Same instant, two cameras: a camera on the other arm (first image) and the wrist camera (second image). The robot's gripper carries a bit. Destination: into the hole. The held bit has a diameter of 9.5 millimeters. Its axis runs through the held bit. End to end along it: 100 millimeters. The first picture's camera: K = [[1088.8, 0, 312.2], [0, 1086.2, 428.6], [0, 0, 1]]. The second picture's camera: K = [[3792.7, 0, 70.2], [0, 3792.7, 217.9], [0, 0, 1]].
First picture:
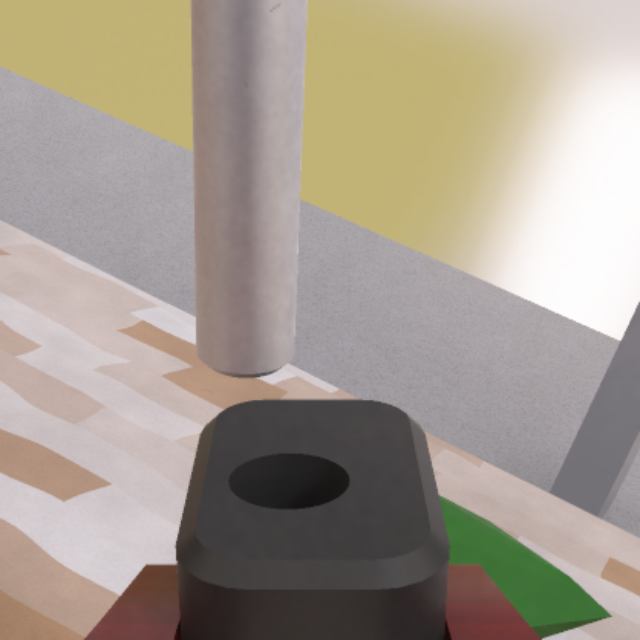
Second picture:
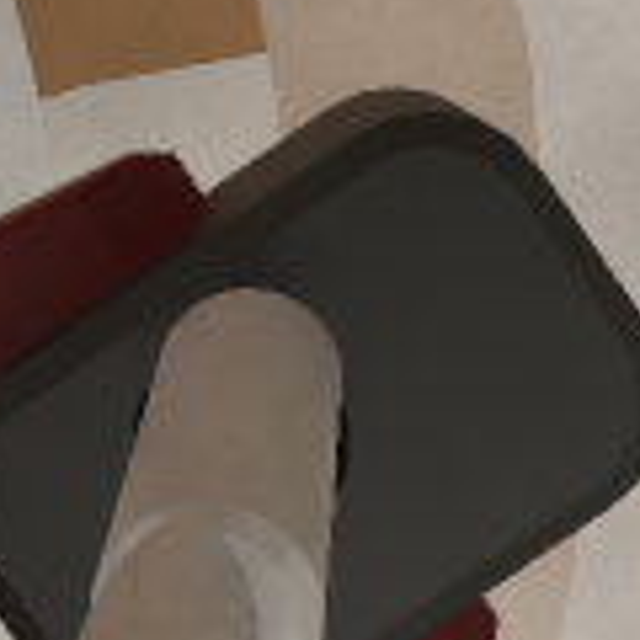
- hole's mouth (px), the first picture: (289, 480)
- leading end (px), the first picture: (245, 359)
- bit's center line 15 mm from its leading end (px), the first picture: (247, 211)
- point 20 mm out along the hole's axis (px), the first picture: (287, 285)
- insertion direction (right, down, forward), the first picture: [0.00, 0.91, 0.42]
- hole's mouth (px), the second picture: (241, 442)
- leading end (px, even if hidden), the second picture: (250, 374)
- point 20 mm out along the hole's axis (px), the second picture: (252, 499)
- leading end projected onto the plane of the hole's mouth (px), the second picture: (243, 348)
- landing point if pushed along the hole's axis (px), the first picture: (248, 466)
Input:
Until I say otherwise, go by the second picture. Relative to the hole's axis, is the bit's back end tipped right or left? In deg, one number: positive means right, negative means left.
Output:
-4.0
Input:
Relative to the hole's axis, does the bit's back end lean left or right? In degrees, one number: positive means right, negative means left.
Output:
-4.0
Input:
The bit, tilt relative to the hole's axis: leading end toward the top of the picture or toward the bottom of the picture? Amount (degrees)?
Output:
up, 5.7°
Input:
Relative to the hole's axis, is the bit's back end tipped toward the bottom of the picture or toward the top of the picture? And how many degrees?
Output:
down, 5.7°
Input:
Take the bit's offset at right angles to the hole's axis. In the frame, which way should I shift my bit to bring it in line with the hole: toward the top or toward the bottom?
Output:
bottom
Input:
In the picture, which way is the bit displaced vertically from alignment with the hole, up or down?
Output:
Up
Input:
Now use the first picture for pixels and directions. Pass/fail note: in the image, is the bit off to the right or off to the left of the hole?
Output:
Off to the left
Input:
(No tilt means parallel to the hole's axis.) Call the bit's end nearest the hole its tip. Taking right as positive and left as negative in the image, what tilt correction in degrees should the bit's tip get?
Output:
2.1°
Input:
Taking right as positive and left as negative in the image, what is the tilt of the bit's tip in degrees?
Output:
-2.1°
